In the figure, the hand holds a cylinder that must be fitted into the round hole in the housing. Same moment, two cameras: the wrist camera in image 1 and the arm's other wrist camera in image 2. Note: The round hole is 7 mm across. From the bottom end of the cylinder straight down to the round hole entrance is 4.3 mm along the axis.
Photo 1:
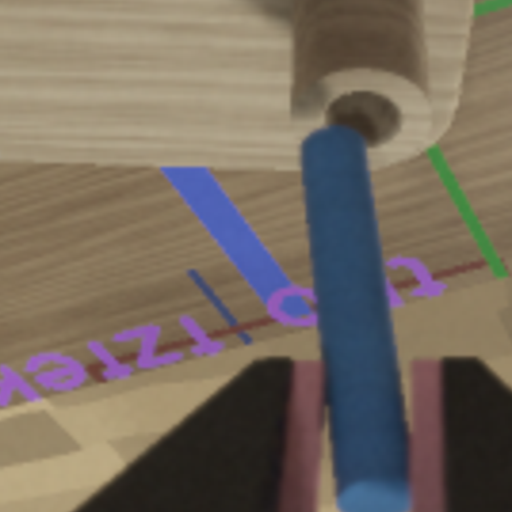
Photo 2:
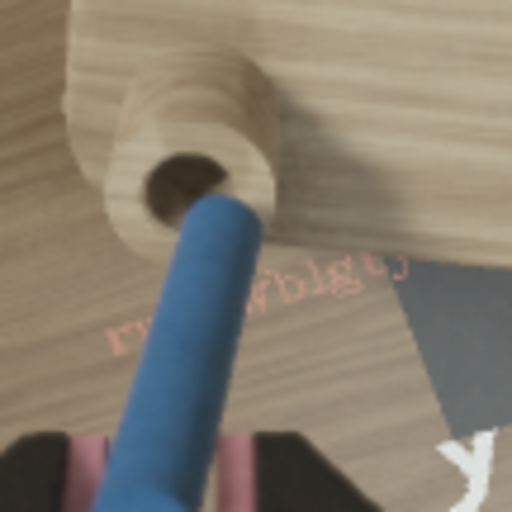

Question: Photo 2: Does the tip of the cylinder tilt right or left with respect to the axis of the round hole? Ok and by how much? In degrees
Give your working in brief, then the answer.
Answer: Tip at [222, 231]
30 mm back along its center line: [159, 466]
If it were straight, that would be at [203, 467]
The difference has a component of 43.7 px left
At about 16.81 px/mm, that's 43.7 / 16.81 = 2.6 mm
Its back end leans asin(2.6 / 30) = 5° that way, so its tip points right
Answer: 5° right
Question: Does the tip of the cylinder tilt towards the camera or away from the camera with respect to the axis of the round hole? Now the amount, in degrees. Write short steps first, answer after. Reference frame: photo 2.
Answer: If it were straight, the cylinder would be seen about 28° from end-on
It's seen about 29° from end-on
Its back end leans 29 - 28 = 1° away from the camera, so its tip points towards the camera
Answer: 1° towards
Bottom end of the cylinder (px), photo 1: [332, 149]
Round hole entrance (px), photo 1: [361, 120]
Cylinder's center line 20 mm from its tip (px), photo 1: [355, 323]
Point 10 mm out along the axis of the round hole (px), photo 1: [363, 199]
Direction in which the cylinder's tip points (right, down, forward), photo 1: [-0.10, -0.71, 0.69]
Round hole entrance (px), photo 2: [190, 196]
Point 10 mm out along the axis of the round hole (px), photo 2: [182, 259]
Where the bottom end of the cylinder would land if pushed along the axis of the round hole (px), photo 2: [225, 205]
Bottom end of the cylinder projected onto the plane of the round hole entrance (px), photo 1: [332, 116]
